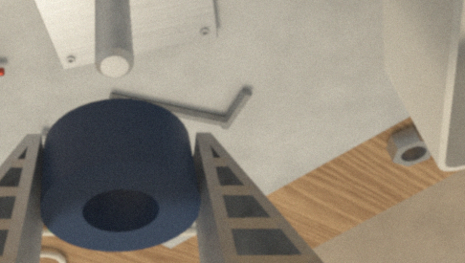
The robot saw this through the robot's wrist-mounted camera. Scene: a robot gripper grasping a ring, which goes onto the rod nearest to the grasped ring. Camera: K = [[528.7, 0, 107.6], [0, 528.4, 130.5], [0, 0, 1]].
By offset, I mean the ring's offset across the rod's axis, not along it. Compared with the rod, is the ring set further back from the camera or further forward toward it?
Further forward
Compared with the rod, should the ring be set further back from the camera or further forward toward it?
Further back
